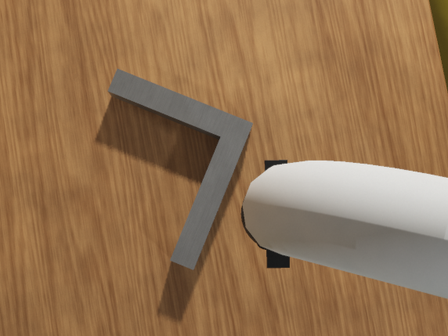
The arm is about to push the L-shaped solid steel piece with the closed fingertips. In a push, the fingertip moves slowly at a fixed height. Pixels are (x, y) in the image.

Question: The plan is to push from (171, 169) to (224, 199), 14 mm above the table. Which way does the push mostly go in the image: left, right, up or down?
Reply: right

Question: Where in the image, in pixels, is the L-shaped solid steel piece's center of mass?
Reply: (193, 153)

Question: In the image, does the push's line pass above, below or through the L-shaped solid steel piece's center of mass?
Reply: Below it

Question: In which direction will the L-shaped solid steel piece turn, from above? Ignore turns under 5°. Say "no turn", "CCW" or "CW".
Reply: CCW
